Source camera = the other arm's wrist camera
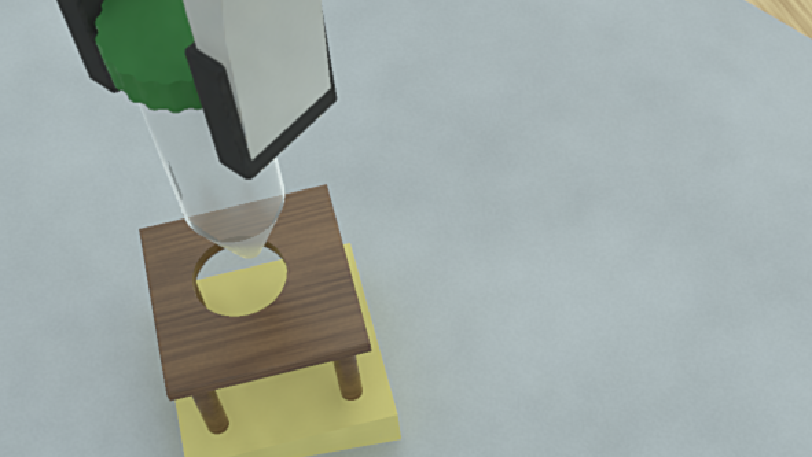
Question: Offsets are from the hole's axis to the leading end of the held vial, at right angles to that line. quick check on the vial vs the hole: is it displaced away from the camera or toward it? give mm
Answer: toward the camera, 1.9 mm

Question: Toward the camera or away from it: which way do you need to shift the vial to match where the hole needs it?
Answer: Away

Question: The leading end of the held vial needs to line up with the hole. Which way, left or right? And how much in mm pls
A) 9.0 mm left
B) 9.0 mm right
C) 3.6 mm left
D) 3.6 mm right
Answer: C

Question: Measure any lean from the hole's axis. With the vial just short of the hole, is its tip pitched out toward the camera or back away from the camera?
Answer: Back away from the camera
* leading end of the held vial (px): [249, 248]
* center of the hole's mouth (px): [239, 275]
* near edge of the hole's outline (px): [252, 313]
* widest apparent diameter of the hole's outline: 96 px
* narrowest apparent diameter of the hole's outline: 78 px
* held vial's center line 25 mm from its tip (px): [224, 172]
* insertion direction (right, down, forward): [0.07, 0.46, 0.88]
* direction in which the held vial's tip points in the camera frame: [0.06, 0.43, 0.90]
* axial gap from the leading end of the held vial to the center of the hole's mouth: 10.3 mm
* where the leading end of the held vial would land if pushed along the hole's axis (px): [258, 277]
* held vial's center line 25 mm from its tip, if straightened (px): [223, 168]
